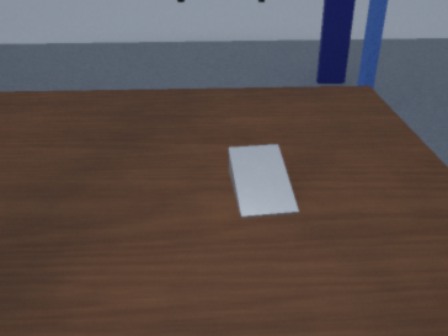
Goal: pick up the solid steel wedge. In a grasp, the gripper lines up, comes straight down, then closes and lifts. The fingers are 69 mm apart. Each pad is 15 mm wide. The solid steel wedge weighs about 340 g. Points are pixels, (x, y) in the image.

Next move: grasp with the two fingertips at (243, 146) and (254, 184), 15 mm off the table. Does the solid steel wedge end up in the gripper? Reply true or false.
false
